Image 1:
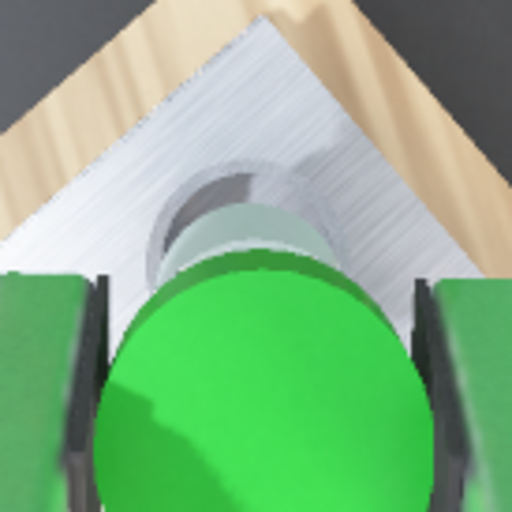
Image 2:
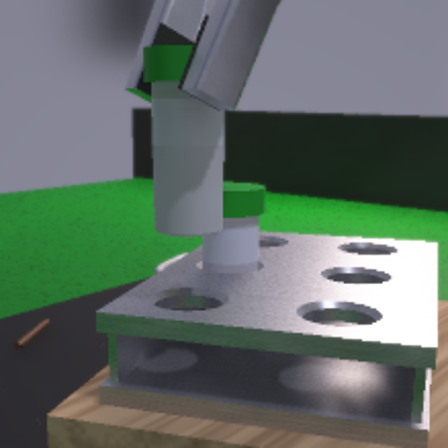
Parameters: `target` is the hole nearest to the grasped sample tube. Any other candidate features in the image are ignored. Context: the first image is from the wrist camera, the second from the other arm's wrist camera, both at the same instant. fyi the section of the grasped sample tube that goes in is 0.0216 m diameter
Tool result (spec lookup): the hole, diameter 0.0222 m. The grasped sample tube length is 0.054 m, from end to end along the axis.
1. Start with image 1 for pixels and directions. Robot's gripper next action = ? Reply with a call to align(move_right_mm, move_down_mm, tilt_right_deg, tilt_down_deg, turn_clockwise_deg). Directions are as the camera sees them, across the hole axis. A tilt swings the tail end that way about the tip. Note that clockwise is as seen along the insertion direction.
align(0.0, -0.1, 0, 0, 0)
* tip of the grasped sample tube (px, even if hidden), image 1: (249, 300)
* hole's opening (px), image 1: (247, 264)
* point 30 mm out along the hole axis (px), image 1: (250, 315)
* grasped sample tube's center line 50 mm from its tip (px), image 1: (262, 432)
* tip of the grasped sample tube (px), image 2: (188, 231)
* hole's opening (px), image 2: (188, 298)
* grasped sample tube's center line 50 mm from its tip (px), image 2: (187, 63)
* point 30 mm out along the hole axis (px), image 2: (188, 206)
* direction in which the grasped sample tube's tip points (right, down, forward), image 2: [-0.01, 0.96, 0.26]
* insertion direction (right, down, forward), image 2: [-0.01, 0.96, 0.27]
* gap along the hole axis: 22.1 mm
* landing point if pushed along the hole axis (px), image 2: (189, 298)
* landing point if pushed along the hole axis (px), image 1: (247, 265)
